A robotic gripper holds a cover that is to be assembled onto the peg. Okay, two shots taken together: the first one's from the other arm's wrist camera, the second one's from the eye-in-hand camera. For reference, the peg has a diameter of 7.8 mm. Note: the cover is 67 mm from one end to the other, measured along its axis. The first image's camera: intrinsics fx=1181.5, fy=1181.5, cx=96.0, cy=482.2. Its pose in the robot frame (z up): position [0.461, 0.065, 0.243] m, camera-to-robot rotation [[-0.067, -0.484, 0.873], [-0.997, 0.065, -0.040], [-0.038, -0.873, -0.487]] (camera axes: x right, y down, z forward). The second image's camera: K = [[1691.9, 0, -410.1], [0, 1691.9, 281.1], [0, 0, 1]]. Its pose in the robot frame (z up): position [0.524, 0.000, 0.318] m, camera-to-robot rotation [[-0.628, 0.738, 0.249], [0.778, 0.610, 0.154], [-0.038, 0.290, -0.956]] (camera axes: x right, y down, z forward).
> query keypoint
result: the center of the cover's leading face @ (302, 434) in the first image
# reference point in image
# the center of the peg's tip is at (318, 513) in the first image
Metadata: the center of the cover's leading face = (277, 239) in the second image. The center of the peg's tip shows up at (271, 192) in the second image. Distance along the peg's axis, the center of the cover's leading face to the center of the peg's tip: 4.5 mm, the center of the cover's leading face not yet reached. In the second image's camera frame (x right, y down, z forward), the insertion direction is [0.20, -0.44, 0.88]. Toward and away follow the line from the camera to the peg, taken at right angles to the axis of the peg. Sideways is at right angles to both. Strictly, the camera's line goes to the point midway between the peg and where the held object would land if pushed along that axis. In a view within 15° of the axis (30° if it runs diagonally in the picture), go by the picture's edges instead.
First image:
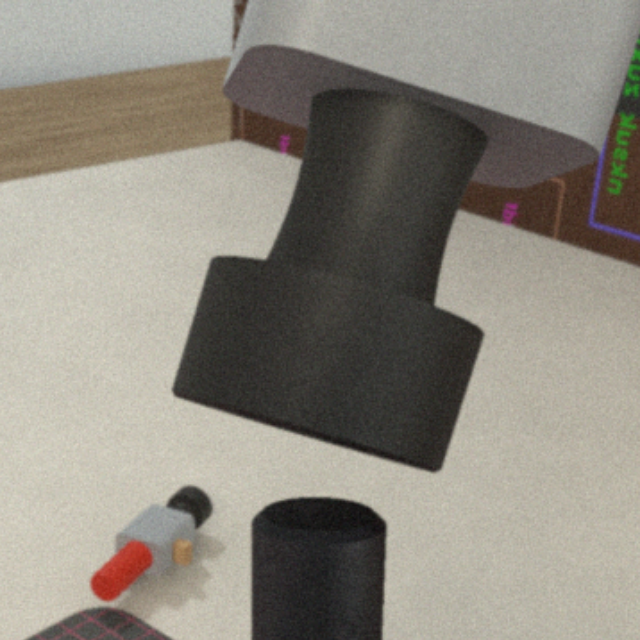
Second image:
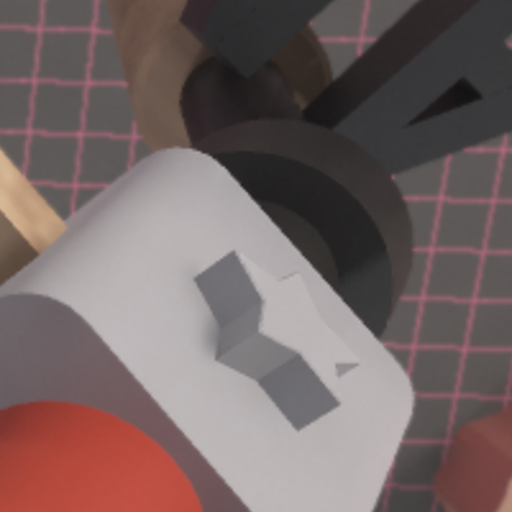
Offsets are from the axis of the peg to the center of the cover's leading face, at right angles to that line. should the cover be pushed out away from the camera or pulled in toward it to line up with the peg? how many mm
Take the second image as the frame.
pulled in toward the camera, 1.2 mm

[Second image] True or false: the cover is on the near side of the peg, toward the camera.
False

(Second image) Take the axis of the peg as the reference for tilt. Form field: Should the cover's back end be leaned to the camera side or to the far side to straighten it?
The back end should be leaned 14° to the far side.

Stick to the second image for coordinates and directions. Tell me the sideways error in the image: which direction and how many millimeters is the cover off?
Left, 0.7 mm

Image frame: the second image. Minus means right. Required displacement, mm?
-0.7 mm

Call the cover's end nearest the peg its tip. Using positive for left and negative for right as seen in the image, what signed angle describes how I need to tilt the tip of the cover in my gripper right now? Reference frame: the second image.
17°

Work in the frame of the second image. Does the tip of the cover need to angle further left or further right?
Further left
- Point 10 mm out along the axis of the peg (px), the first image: (322, 342)
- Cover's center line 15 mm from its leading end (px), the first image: (380, 183)
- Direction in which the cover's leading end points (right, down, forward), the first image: [-0.28, 0.96, 0.08]
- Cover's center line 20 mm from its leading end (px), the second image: (198, 347)
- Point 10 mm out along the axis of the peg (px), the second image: (297, 255)
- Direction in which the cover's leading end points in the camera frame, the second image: [0.53, -0.32, 0.78]
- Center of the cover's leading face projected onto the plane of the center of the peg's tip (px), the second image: (266, 211)
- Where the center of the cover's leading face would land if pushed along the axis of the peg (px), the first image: (300, 507)
